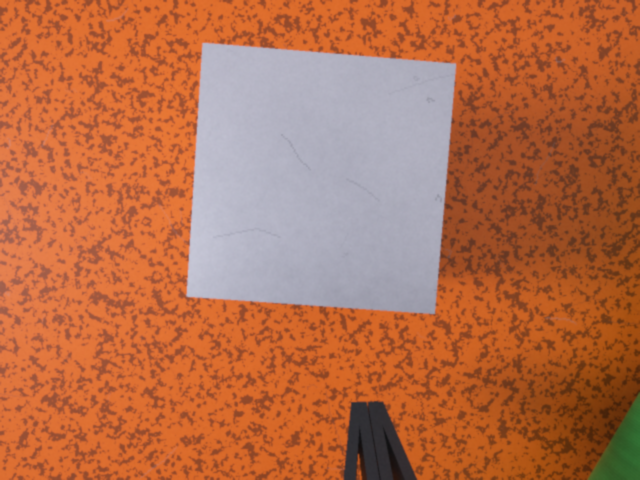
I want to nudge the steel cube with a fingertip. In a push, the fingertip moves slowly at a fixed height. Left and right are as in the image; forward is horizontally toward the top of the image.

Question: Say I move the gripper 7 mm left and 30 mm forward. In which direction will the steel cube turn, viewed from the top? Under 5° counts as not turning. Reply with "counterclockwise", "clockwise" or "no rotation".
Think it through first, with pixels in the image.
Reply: The push goes from (366, 413) to (331, 261).
In the image, it goes mostly up.
The center of mass is at (318, 190).
The push's line passes through the center of mass.
Pushing up, through the center of mass, slides it with almost no turn.
Answer: no rotation

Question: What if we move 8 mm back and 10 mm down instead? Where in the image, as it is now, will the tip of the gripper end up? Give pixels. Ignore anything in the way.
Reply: (360, 430)
